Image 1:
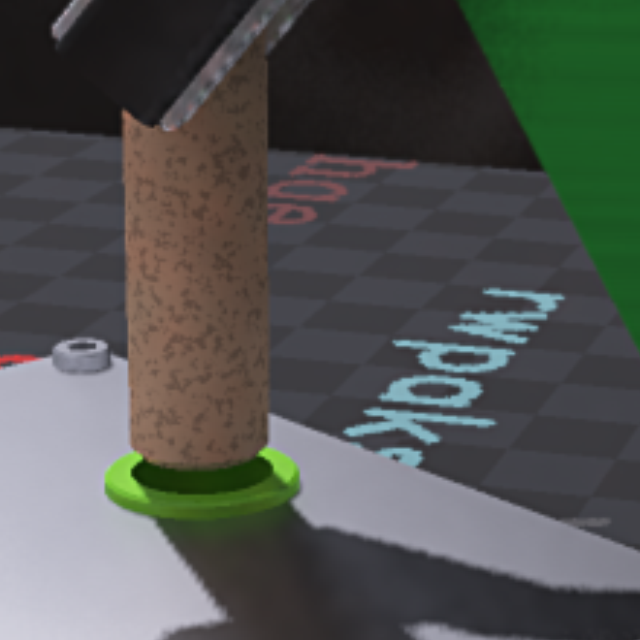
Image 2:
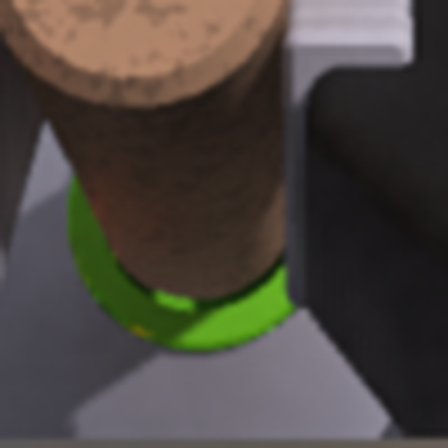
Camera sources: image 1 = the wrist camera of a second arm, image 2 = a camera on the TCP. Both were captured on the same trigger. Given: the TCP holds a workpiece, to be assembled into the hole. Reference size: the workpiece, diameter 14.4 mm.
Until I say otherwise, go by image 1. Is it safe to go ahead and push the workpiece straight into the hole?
Yes. It's lined up and straight, so push it straight in.
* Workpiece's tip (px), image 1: (200, 450)
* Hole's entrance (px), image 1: (202, 470)
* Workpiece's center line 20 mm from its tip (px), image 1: (197, 268)
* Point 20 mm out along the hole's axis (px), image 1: (199, 288)
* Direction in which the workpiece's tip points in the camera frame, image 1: [-0.05, 0.96, 0.28]
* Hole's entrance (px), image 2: (201, 210)
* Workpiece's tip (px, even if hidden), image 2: (198, 202)
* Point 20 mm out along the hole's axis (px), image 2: (187, 158)
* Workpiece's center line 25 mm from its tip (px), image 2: (181, 133)
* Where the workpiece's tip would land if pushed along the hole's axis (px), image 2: (199, 208)
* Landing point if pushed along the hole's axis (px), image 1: (200, 470)
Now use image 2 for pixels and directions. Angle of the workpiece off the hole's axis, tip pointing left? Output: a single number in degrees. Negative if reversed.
0
